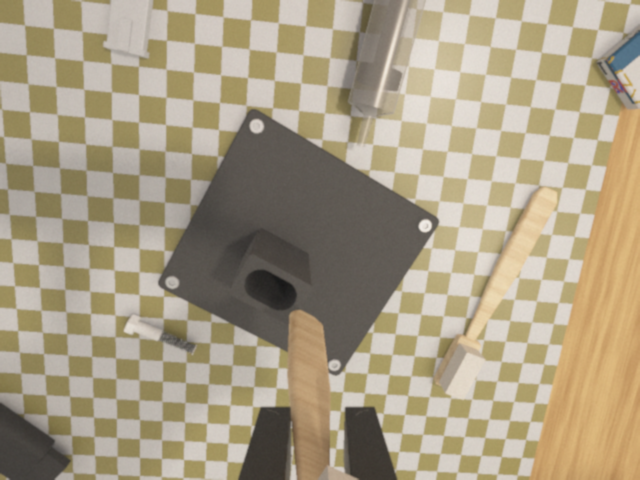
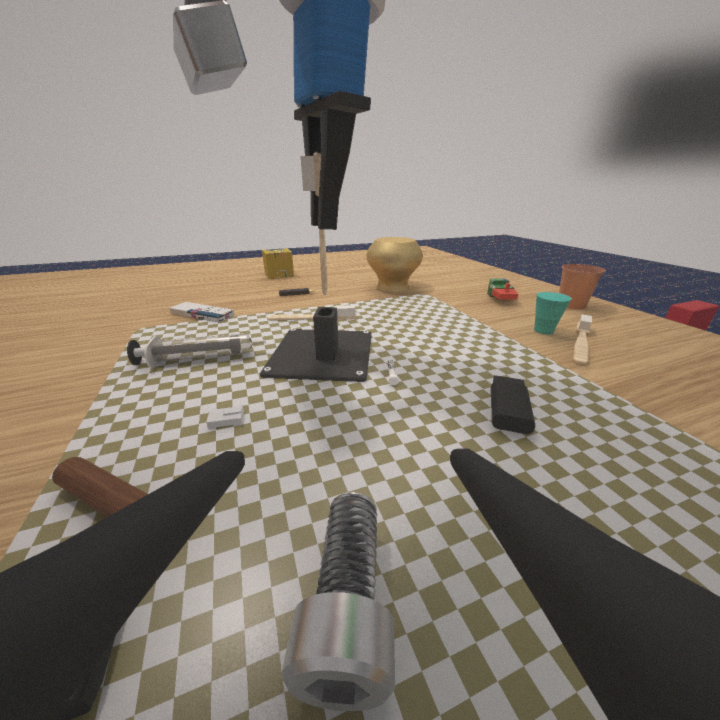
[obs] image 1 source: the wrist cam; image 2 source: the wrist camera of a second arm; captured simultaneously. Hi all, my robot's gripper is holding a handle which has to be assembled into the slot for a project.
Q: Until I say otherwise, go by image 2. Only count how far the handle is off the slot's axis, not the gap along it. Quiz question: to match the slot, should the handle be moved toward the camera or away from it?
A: Toward it
